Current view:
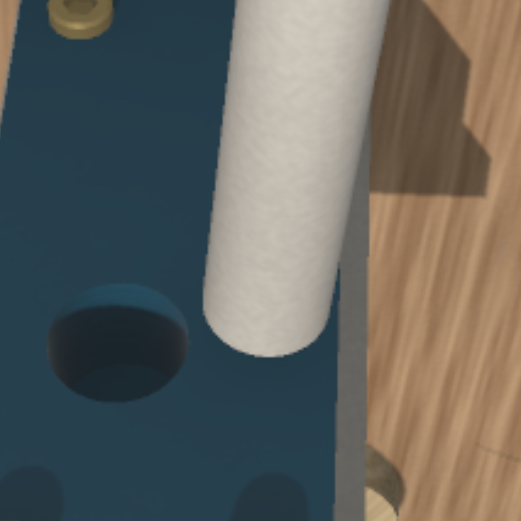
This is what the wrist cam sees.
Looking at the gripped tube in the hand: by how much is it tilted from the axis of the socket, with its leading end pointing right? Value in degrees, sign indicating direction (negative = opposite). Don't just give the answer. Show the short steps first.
Leading end at (266,302)
30 mm back along its center line: (305,51)
If it were straight, that would be at (271,51)
The difference has a component of 33.7 px right
At about 14.82 px/mm, that's 33.7 / 14.82 = 2.3 mm
Its back end leans asin(2.3 / 30) = 4° that way, so its leading end points left
Final answer: -4

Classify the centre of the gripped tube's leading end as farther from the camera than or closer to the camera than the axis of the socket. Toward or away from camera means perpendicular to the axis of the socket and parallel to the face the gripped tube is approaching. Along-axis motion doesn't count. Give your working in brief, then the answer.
Leading end at (266,302), socket at (118,341)
Gap along the axis ≈ 2.4 mm
Pushed straight in, it lands at (266,319)
Its miss has a component of 16.3 px farther from the camera
Scale that way ≈ 10.72 px/mm
Offset = 16.3 / 10.72 = 1.5 mm
Final answer: Farther

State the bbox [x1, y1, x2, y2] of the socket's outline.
[46, 283, 188, 402]

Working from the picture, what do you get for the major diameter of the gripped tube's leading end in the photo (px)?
128 px

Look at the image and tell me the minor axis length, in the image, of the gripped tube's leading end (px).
105 px

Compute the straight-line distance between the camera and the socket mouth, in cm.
16.6 cm

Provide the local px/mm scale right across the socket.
12.9

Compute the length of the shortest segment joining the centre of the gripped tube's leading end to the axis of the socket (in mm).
11.7 mm
